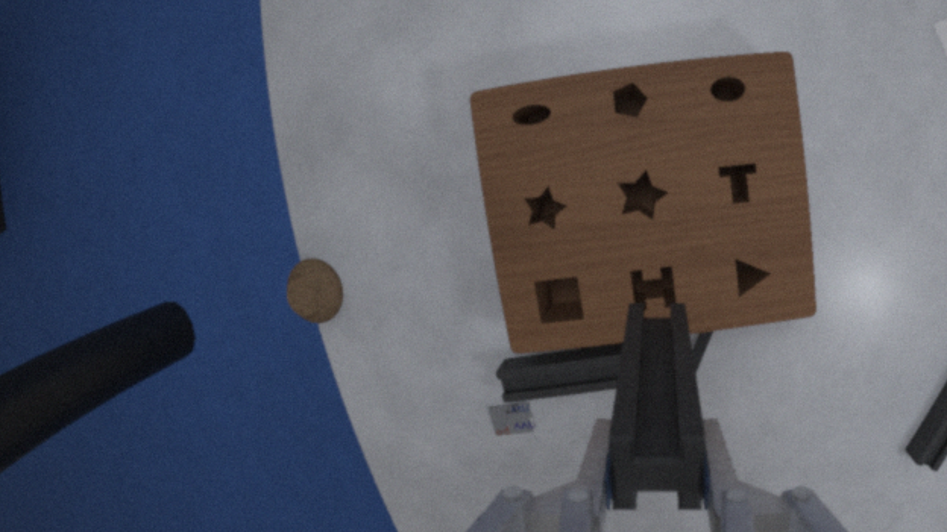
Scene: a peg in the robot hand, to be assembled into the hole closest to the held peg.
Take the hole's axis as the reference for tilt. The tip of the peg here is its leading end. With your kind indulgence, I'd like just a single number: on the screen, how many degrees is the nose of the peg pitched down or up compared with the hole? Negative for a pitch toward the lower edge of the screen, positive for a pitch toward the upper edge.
+3°

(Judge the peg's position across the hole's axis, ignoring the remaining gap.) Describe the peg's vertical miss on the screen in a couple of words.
Too far up

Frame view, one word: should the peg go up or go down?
down

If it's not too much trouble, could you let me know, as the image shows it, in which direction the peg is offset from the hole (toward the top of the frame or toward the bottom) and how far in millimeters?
Toward the top of the frame, 3.7 mm

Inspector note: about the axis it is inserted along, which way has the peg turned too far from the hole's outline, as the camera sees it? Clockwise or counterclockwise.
clockwise

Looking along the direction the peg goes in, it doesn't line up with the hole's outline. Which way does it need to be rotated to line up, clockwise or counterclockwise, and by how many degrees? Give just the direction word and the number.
counterclockwise 7

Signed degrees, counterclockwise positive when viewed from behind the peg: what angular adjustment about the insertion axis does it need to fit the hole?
+7
